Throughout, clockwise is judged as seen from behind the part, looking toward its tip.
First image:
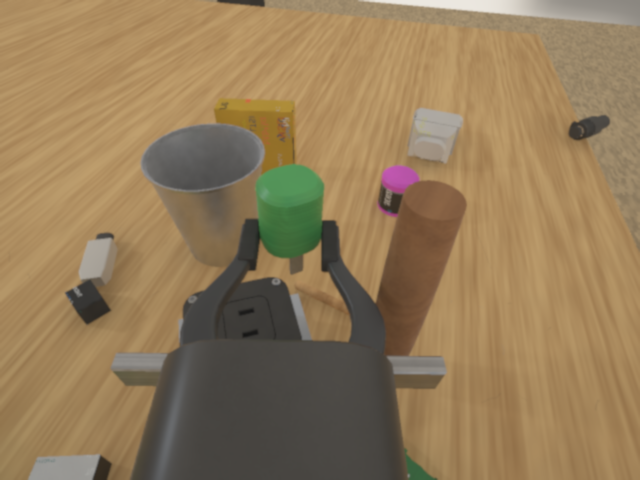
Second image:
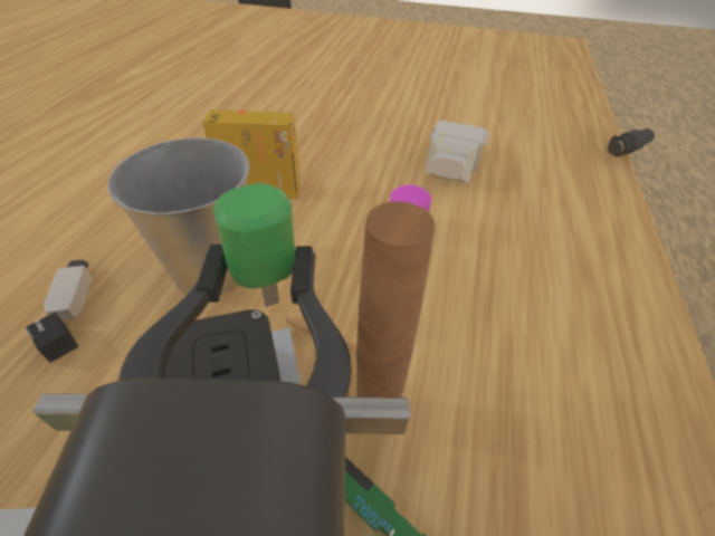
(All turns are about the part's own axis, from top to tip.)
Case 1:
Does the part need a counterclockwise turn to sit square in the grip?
No
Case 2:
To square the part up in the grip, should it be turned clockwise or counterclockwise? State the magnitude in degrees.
Clockwise, 26°
